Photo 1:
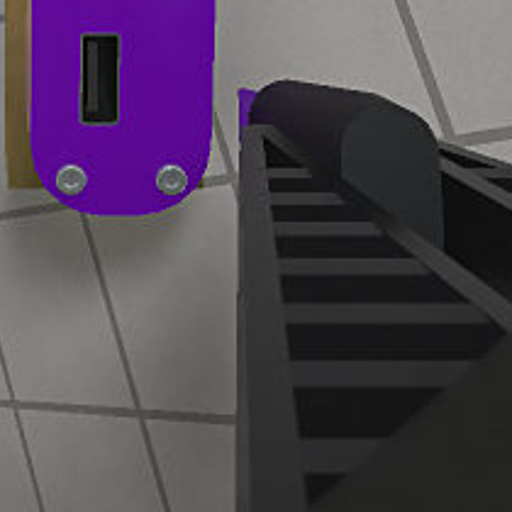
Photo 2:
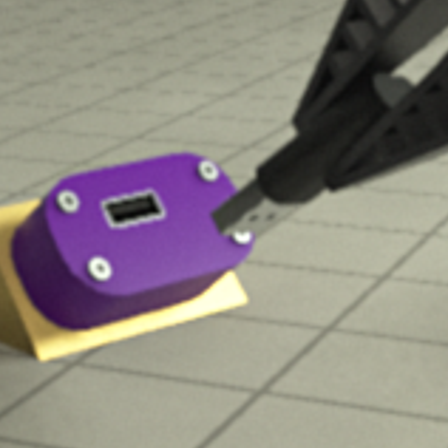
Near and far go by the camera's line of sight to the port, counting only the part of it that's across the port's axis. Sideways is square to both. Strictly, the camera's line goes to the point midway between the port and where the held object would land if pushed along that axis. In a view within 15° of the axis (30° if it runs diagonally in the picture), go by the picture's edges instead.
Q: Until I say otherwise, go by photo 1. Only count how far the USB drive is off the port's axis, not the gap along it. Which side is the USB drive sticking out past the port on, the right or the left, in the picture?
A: right

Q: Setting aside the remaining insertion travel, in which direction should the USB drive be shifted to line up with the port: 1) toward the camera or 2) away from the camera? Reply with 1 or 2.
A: 1

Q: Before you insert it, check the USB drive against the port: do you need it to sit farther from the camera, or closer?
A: Closer

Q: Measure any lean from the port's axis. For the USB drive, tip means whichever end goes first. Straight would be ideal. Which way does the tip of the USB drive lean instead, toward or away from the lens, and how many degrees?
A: Away from the lens, 13°

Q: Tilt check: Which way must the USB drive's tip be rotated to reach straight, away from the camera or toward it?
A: The tip must be rotated 13° toward the camera.
